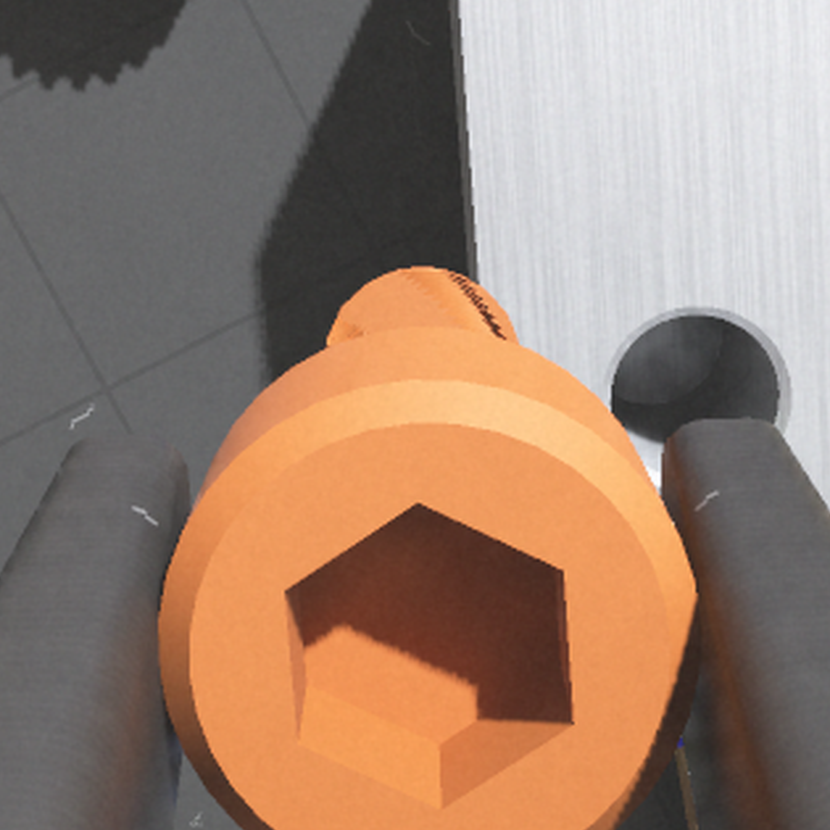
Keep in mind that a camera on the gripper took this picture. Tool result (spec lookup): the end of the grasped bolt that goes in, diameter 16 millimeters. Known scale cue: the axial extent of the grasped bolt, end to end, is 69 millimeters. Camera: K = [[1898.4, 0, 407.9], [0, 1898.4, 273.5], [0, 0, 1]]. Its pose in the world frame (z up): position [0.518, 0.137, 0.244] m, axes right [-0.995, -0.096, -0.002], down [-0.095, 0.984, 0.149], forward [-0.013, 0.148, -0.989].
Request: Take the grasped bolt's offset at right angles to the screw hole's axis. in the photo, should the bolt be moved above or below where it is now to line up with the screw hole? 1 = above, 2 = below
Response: 2

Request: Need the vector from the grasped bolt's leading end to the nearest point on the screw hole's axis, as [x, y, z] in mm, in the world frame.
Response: [-29.5, 9.5, 0.0]

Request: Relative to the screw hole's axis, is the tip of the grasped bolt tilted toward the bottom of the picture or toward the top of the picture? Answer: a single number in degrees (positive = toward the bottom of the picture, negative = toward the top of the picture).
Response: 0

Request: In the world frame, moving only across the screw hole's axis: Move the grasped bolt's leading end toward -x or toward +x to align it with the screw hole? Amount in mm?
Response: -x, 29.5 mm

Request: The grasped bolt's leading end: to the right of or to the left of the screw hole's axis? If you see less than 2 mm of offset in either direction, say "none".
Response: left

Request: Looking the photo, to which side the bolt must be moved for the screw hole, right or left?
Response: Right

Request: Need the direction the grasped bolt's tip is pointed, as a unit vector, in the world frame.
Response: [0.00, 0.00, -1.00]

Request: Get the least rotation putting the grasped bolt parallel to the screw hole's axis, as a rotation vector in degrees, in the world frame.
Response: [0, 0, 0]

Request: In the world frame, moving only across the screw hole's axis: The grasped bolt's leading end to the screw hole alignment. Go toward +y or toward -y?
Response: +y
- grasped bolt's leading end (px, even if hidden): (421, 360)
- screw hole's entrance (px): (696, 400)
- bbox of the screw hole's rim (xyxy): [611, 316, 781, 482]
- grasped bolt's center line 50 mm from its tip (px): (426, 538)
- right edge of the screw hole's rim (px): (781, 400)
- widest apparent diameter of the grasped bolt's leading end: 180 px
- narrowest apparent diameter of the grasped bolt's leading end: 175 px
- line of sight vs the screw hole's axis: 15°

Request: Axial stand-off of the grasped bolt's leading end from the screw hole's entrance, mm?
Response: Hard to tell when looking along the axis: about 26 to 47 mm. A side view would help.
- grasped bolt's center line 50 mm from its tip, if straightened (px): (426, 538)
